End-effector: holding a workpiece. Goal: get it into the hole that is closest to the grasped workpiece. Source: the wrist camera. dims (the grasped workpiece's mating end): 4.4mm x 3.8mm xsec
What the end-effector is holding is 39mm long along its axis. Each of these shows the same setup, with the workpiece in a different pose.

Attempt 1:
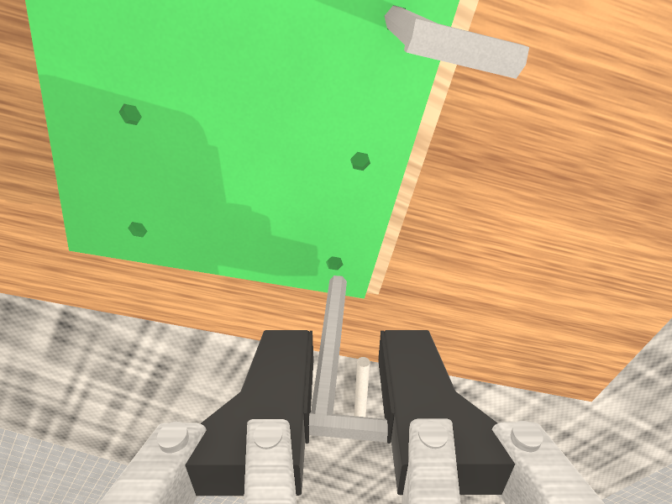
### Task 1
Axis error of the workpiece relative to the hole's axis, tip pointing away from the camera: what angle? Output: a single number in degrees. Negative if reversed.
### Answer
-13
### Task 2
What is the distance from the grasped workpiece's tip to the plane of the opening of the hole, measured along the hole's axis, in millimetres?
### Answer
6

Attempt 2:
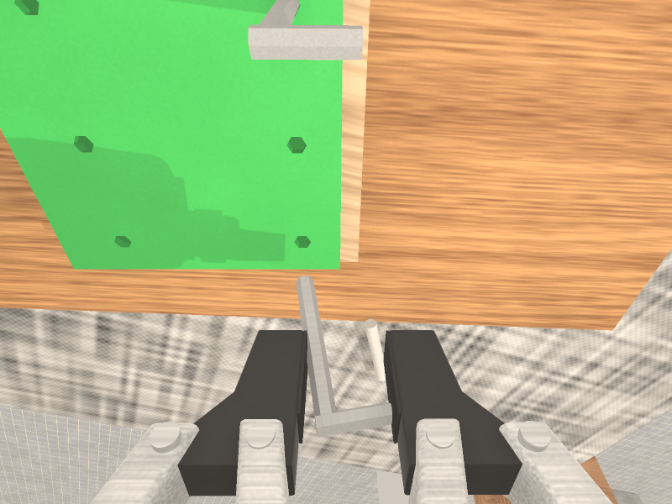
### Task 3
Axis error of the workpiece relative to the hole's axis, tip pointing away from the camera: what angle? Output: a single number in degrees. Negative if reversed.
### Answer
-7
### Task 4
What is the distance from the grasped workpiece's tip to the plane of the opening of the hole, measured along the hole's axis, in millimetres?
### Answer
15

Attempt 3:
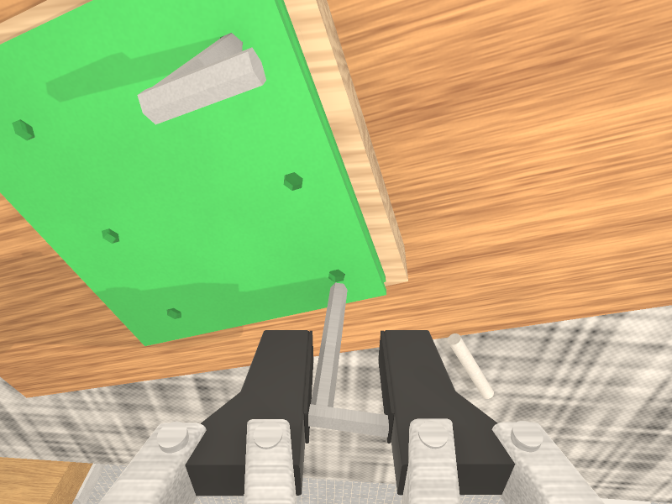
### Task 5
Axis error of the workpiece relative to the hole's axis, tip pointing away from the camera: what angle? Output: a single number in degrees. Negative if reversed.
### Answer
1
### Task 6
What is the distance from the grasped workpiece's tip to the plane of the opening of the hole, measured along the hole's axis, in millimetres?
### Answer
3

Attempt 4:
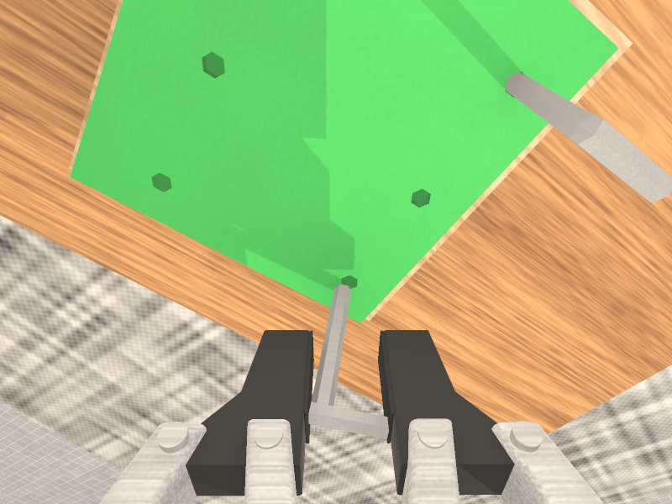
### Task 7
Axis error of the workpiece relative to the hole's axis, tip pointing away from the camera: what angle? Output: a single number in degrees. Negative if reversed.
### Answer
-2
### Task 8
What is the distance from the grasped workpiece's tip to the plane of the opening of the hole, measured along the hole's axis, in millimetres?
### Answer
1

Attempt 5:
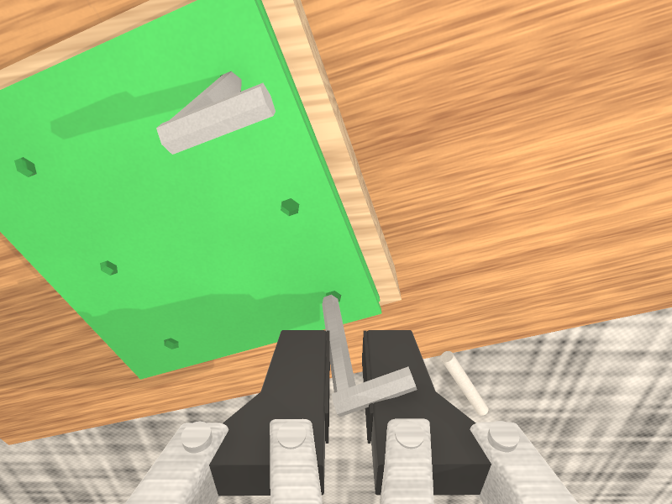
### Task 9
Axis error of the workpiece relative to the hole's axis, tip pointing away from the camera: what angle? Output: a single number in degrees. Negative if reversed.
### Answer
10
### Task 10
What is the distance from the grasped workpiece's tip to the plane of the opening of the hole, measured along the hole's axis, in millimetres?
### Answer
2

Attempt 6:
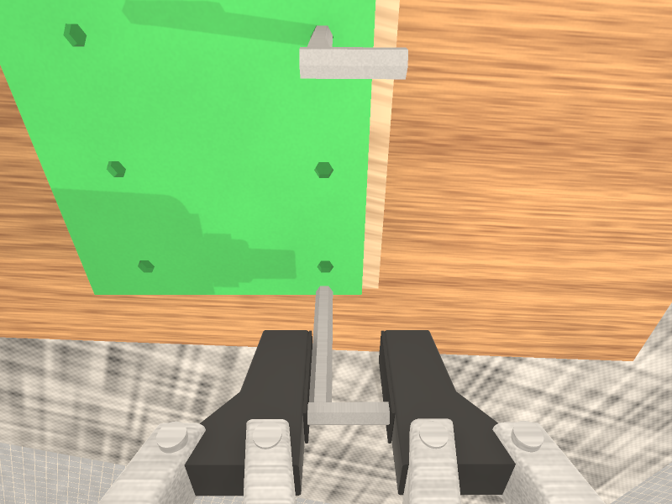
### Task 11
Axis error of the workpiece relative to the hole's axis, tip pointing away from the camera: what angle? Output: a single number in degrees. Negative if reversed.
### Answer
0
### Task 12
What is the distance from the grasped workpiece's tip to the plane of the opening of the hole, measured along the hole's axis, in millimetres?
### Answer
11

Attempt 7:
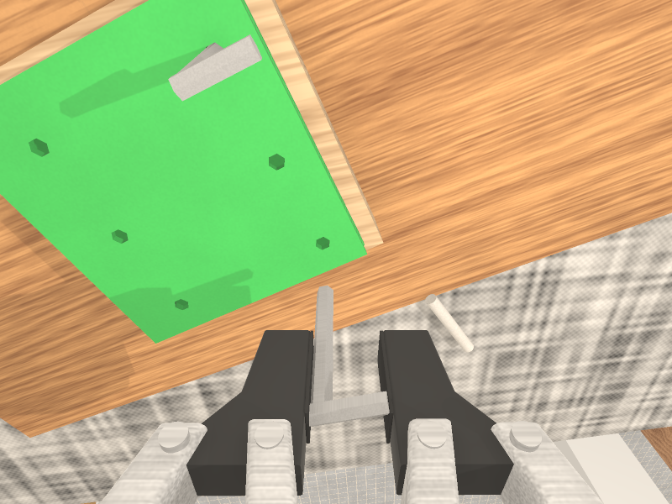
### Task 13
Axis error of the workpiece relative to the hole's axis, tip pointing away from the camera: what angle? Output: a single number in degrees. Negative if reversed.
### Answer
1
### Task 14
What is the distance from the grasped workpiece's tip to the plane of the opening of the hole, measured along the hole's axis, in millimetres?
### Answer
22

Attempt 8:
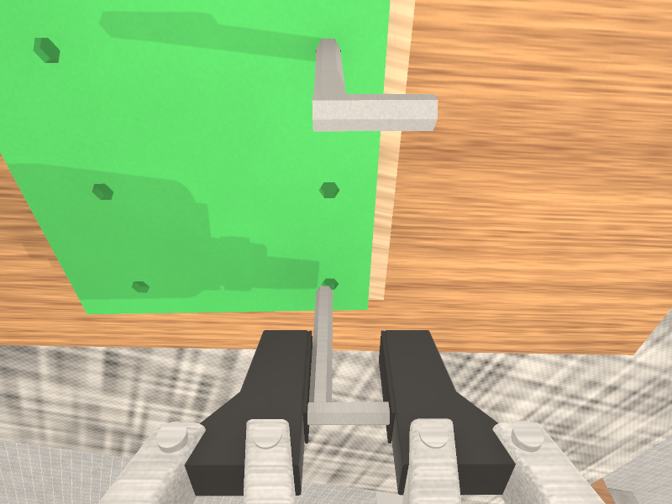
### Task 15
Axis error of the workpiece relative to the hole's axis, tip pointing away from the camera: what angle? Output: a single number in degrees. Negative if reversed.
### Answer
5
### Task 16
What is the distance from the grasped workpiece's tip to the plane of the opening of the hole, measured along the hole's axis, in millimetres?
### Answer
4
